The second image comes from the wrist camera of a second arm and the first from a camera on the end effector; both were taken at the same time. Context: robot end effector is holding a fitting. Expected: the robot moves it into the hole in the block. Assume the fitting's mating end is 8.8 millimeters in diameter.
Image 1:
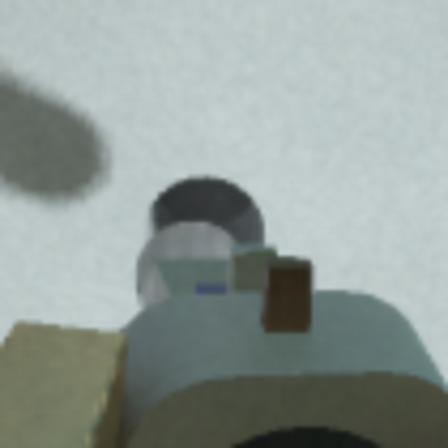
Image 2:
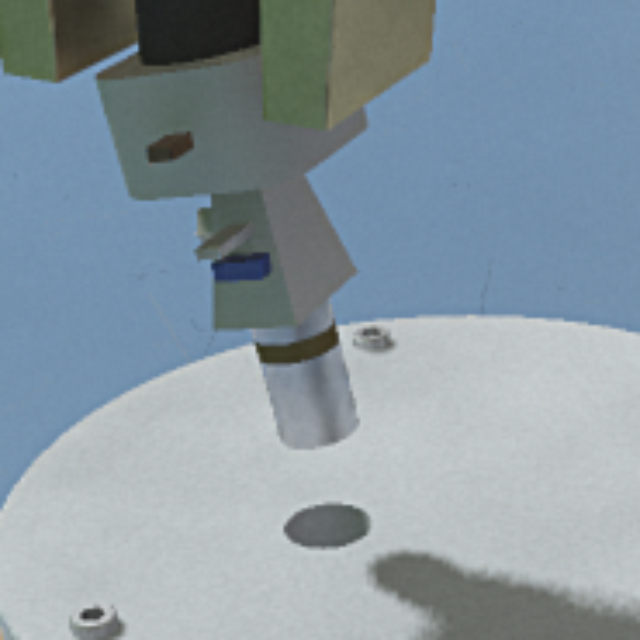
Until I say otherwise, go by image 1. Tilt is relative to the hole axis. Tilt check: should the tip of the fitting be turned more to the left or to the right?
right
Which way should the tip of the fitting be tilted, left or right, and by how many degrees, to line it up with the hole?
Right, 10 degrees
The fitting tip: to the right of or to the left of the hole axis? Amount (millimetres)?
Left, 1 mm
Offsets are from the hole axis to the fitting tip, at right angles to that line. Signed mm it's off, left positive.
1 mm
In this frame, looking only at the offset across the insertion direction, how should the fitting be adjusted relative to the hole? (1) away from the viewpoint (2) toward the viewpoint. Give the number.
1
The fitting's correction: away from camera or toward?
Away from the camera.
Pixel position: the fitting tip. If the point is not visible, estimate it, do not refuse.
(189,273)
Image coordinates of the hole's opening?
(204,233)
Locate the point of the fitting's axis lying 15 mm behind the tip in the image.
(221,354)
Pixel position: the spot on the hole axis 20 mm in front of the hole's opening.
(200,329)
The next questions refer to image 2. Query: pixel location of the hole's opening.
(328,525)
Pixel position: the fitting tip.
(320,432)
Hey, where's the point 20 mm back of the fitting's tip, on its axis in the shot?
(276,258)
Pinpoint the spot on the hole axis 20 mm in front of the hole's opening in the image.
(313,366)
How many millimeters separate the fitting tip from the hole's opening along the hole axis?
13 mm
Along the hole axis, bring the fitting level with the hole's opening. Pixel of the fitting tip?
(330,534)
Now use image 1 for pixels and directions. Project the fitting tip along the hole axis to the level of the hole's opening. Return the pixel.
(193,215)
